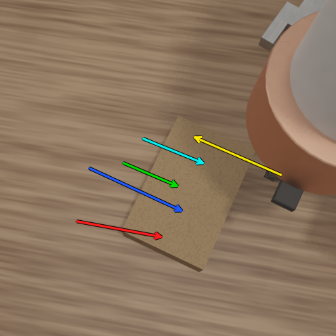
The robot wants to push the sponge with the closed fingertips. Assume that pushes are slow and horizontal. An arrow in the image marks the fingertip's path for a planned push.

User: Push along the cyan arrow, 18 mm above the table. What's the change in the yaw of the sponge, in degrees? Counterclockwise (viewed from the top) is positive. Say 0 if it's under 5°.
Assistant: -26
